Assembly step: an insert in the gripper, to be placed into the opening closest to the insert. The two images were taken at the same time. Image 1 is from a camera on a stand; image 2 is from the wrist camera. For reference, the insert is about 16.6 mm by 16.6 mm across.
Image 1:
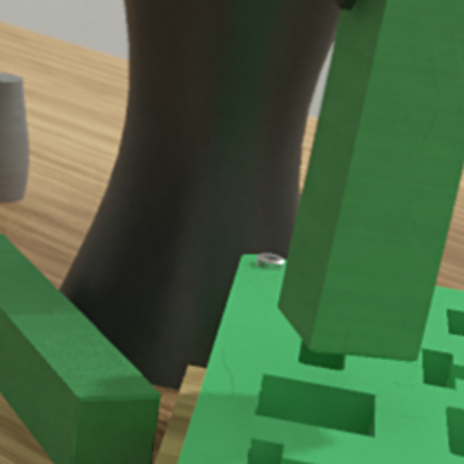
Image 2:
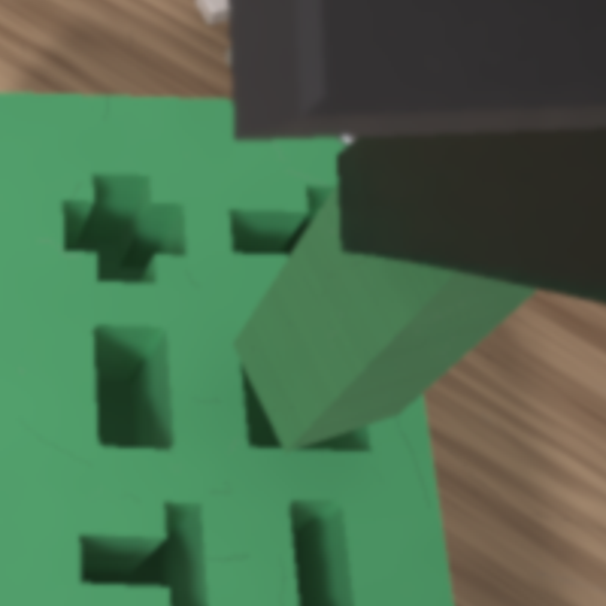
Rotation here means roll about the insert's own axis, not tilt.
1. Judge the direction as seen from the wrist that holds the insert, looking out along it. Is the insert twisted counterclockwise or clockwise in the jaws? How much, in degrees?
counterclockwise, 14°

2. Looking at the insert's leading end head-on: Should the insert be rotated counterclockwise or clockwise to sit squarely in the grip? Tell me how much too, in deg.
counterclockwise, 14°

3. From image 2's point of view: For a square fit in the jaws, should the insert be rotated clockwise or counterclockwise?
clockwise
